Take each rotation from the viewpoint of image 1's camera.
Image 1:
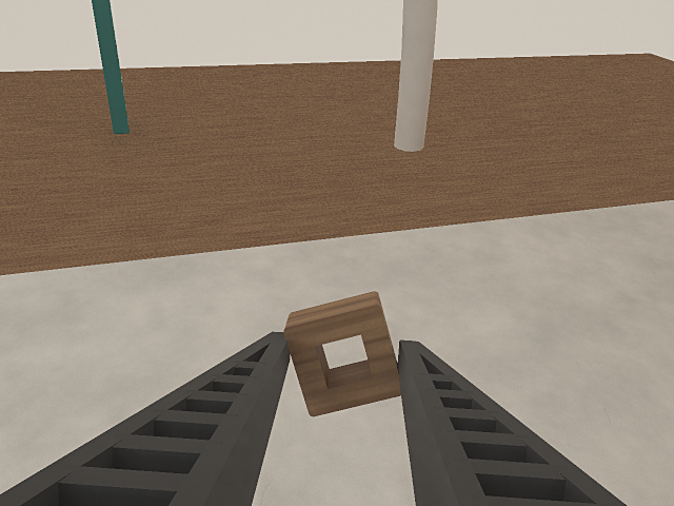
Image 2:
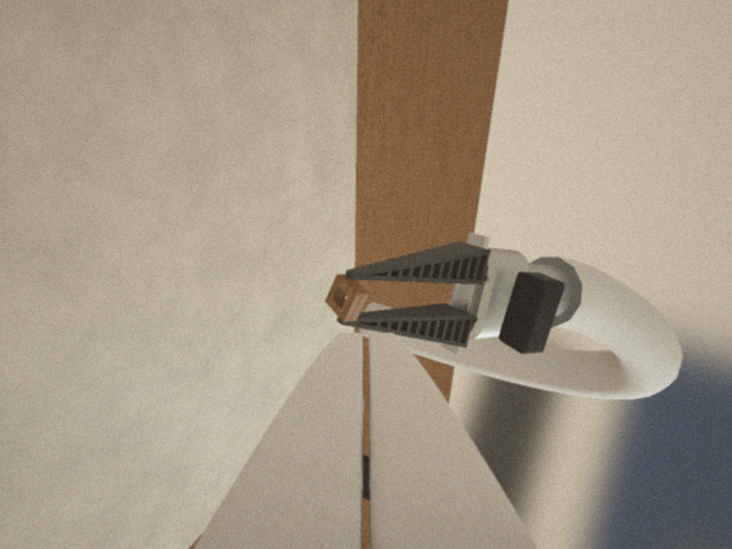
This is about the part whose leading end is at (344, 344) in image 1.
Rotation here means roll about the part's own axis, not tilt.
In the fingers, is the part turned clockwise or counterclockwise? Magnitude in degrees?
Counterclockwise, 19 degrees
